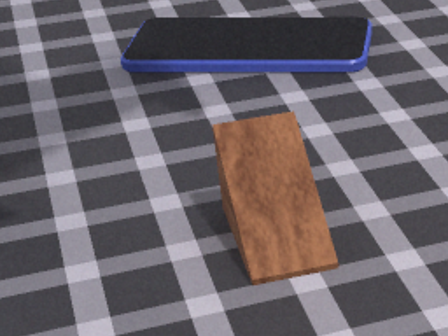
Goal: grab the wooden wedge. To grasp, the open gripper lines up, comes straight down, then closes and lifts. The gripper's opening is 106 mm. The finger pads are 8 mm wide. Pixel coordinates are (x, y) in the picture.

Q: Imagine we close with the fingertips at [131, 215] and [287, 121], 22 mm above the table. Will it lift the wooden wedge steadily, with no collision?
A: No
